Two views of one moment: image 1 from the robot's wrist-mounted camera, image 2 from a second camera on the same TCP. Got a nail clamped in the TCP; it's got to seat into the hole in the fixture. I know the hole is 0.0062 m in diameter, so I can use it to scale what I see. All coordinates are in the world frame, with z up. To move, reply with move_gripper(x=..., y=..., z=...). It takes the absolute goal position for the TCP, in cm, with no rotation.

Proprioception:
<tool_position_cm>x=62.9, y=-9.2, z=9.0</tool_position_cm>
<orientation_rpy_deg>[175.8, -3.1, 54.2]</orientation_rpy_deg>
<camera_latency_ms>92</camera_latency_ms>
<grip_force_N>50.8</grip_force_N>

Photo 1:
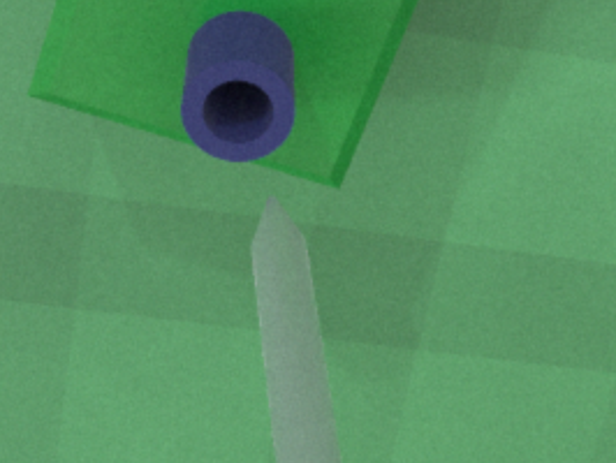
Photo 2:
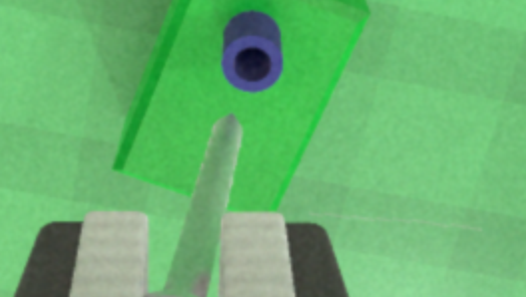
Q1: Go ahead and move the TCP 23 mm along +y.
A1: move_gripper(x=62.9, y=-6.9, z=9.0)
